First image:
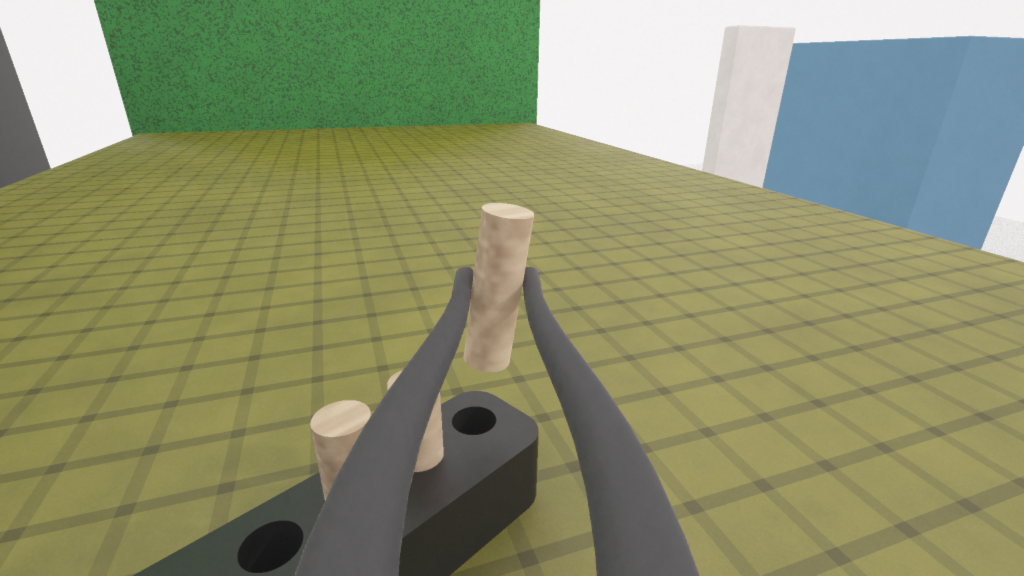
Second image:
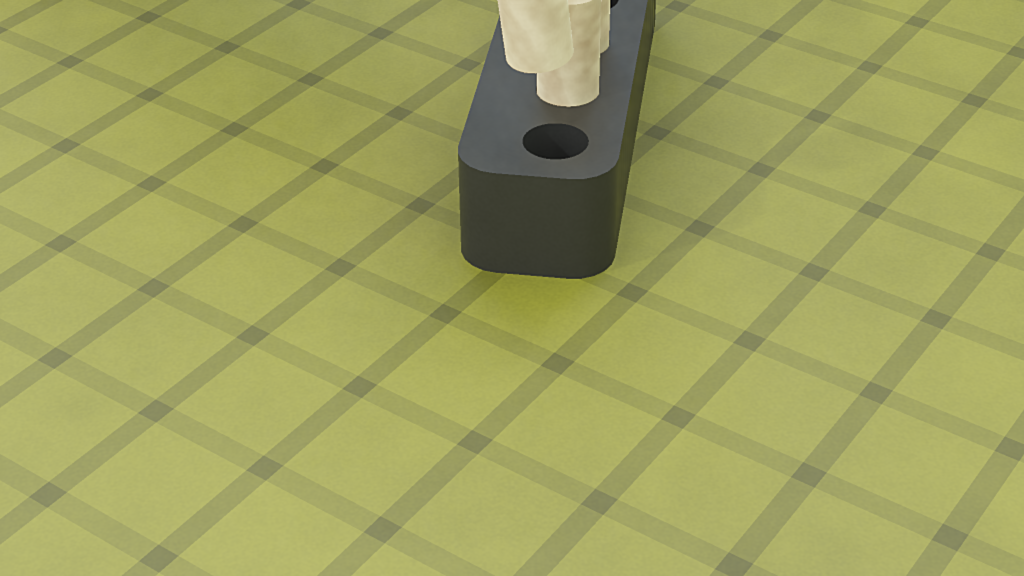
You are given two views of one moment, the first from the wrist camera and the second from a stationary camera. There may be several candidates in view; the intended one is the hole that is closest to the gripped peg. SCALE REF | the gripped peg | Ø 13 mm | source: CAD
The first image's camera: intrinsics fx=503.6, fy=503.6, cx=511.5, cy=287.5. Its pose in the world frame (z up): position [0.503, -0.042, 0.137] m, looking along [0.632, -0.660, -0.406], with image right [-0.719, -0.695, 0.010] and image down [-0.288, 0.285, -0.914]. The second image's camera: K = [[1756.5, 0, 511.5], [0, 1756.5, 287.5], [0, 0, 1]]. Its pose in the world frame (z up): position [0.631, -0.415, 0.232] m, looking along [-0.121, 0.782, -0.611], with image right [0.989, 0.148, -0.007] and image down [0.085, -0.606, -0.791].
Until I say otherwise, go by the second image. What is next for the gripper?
Tilt the gripped peg's upper end 6° right and 4° away from the camera, pivoting on its tip. Shift the gripped peg 0.003 m right and 0.002 m away from the camera. Then slide it straight in.
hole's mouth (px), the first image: (474, 420)
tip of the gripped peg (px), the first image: (486, 358)
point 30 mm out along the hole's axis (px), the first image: (471, 331)
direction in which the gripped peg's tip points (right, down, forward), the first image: [-0.14, 0.90, 0.41]
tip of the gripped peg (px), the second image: (539, 53)
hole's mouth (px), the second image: (555, 141)
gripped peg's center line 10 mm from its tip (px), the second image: (533, 9)
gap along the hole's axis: 0.021 m
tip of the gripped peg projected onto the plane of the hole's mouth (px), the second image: (539, 147)
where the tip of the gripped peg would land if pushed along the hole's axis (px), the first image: (487, 420)
